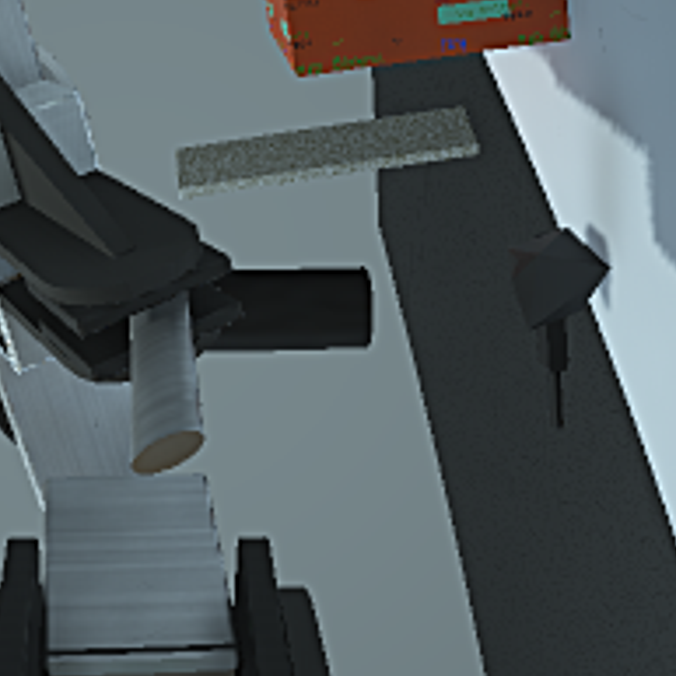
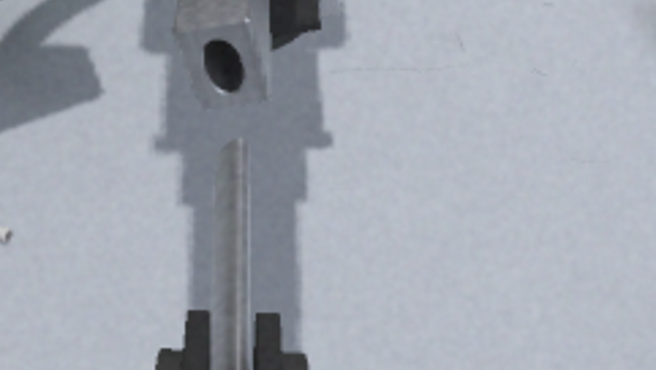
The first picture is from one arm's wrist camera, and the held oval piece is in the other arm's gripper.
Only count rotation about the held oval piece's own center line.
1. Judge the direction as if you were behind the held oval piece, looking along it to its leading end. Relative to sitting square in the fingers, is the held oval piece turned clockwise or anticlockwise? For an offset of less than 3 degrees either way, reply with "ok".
clockwise

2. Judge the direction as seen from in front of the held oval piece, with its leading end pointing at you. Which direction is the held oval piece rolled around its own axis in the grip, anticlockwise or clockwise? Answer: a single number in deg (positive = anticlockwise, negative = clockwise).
16

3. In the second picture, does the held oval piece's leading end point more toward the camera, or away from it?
away
